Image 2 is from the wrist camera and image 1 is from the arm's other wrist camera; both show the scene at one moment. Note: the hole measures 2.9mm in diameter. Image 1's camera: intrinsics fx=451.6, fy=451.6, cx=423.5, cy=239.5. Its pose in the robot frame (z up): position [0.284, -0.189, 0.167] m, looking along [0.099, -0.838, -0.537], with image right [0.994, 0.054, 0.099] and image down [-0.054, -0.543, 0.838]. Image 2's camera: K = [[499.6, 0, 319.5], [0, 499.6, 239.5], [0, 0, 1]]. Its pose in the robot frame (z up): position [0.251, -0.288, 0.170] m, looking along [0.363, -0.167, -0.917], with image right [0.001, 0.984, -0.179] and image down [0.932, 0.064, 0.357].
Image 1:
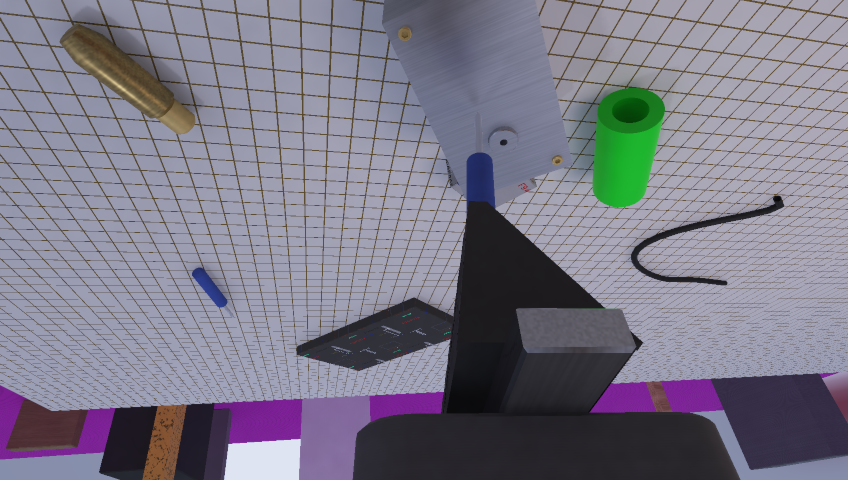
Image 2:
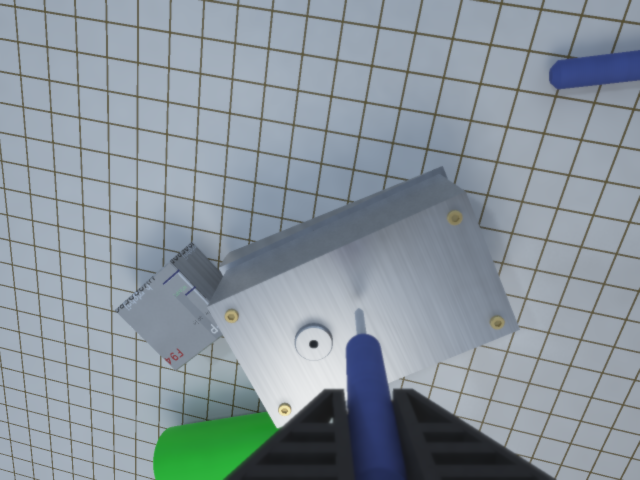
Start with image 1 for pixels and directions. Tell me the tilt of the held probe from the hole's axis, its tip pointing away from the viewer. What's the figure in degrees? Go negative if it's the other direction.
-1
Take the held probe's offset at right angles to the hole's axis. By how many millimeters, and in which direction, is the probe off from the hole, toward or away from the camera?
16 mm toward the camera
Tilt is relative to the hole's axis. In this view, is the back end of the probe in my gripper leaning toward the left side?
Yes
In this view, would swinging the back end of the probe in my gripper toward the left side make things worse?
Yes
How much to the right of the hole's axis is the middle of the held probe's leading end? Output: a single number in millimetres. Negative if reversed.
-7
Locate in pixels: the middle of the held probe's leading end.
[477, 111]
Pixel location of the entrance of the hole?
[503, 142]
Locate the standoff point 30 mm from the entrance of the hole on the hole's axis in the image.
[516, 193]
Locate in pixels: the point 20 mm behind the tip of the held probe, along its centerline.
[478, 145]
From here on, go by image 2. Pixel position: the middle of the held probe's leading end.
[358, 308]
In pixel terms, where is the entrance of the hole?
[313, 344]
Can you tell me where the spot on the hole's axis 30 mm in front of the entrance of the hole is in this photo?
[312, 404]
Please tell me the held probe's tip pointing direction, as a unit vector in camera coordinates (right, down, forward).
[0.04, -0.20, 0.98]
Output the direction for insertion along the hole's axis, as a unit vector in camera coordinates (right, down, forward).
[0.00, -0.28, 0.96]
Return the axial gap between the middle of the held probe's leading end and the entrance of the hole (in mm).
0
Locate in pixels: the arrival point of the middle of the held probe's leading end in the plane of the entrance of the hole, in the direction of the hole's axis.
[358, 308]
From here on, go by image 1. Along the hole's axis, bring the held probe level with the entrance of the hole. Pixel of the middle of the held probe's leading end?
[477, 111]
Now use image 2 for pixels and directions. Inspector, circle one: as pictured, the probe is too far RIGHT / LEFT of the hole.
Right
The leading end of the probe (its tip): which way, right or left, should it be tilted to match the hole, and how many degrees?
Left, 2°
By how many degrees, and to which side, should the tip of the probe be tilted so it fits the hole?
2° to the left
